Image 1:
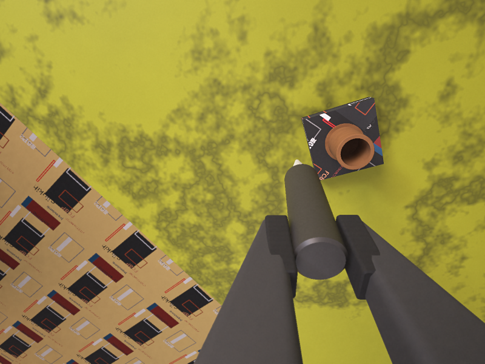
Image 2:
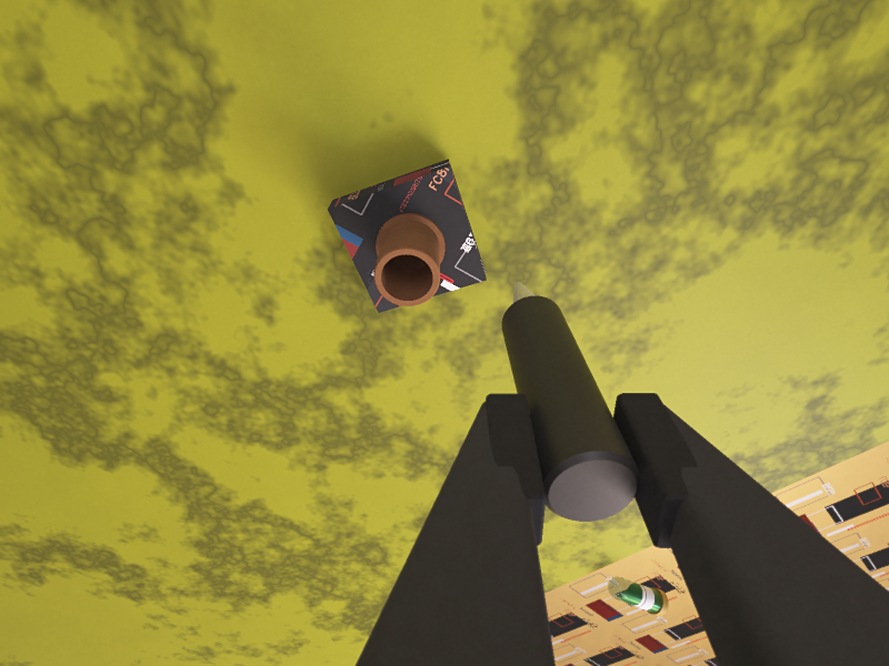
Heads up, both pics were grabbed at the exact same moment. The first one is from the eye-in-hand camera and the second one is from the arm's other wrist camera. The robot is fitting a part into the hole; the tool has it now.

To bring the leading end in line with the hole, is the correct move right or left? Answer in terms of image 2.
left

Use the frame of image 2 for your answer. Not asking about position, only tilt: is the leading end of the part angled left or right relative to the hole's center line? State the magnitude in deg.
left, 1°

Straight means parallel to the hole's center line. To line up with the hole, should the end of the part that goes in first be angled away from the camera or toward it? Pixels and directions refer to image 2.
toward

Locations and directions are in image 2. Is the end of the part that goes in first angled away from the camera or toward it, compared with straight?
away
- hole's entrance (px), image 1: [355, 152]
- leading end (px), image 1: [297, 161]
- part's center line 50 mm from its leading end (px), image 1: [307, 204]
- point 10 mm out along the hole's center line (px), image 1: [360, 157]
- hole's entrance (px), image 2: [407, 278]
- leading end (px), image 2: [518, 285]
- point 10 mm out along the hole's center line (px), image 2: [405, 292]
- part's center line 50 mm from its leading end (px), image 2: [550, 375]
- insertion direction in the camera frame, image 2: [-0.02, -0.56, 0.83]
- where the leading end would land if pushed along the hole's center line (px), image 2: [513, 269]
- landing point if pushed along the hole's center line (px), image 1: [295, 155]
